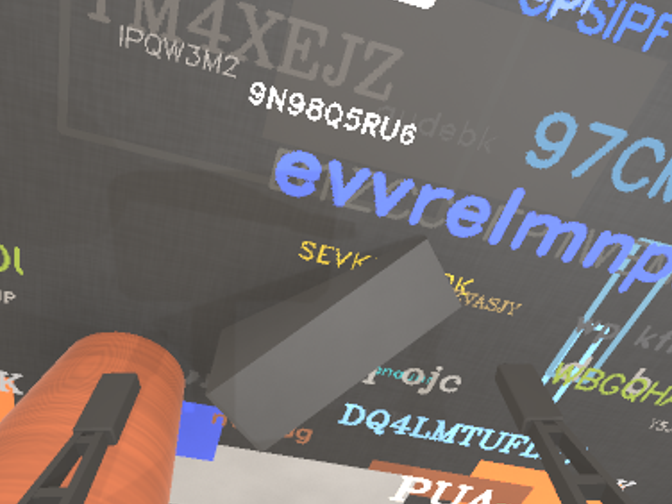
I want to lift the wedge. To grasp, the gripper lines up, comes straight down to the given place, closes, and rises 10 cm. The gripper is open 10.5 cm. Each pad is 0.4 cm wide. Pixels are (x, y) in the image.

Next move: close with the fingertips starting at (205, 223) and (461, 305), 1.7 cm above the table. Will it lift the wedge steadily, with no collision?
No
